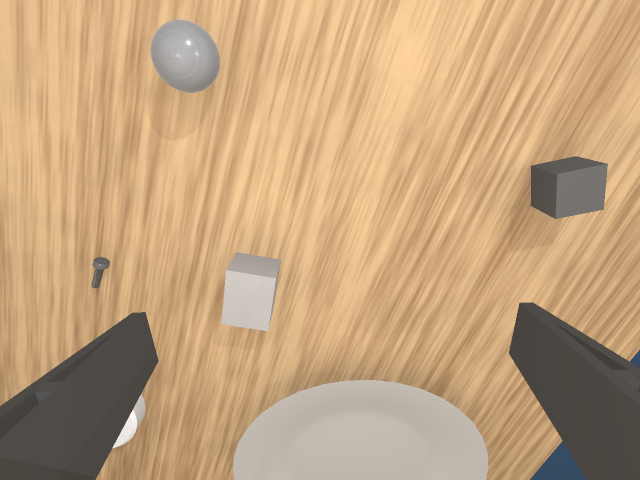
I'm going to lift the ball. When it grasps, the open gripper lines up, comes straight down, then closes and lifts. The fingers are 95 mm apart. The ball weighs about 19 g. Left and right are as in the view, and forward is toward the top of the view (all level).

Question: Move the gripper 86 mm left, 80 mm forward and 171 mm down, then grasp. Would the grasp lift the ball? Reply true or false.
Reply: true

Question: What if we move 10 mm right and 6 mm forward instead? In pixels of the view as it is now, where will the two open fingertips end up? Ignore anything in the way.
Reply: [187, 319] and [559, 310]

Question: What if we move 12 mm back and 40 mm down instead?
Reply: [205, 296] and [453, 290]

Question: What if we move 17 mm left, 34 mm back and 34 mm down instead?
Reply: [164, 352] and [406, 346]

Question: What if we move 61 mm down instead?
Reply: [216, 246] and [441, 240]

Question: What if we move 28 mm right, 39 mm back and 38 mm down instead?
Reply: [280, 356] and [516, 351]

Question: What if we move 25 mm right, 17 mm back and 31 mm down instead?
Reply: [267, 322] and [530, 315]

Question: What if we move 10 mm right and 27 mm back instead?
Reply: [204, 412] and [530, 406]

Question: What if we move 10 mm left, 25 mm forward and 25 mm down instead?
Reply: [141, 218] and [455, 208]
